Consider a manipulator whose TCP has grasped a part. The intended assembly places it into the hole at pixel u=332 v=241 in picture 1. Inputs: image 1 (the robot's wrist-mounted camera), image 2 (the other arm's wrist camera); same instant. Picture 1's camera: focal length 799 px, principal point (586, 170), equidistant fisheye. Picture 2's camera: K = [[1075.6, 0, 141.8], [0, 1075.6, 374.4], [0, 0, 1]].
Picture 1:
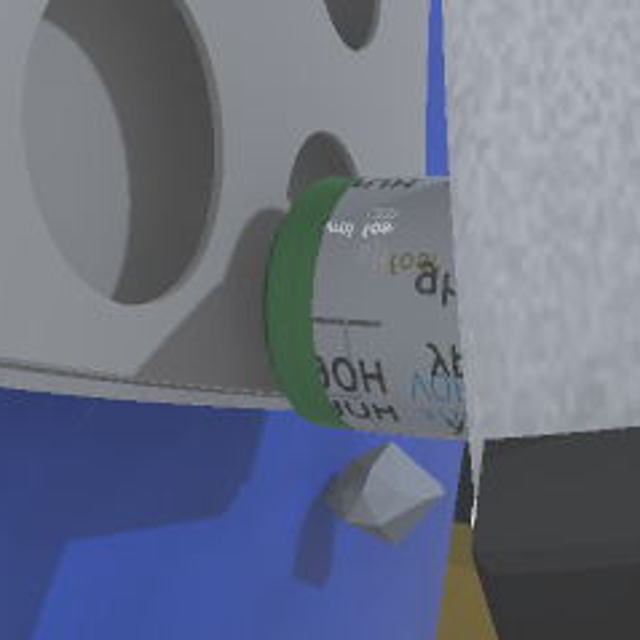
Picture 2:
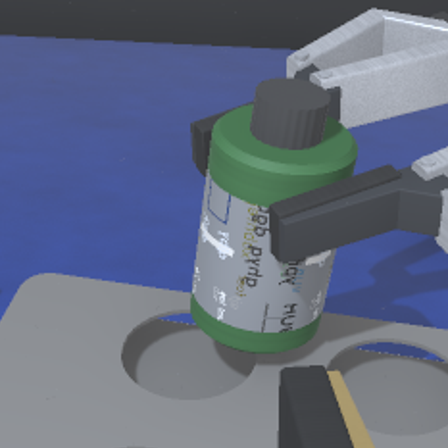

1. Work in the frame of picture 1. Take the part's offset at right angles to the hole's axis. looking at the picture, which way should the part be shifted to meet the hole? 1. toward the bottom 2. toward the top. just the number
2
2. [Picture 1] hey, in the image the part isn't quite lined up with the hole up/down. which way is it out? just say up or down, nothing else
down
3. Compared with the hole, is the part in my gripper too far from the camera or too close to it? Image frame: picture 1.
It's too close to the camera.
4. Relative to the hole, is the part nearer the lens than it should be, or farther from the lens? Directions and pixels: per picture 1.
Nearer
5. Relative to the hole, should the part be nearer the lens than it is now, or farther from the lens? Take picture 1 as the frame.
Farther
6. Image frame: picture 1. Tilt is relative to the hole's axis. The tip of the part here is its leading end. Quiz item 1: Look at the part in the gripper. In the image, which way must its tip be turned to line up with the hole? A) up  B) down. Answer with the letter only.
B
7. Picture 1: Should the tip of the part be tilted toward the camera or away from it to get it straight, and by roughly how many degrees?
Toward the camera, 6°
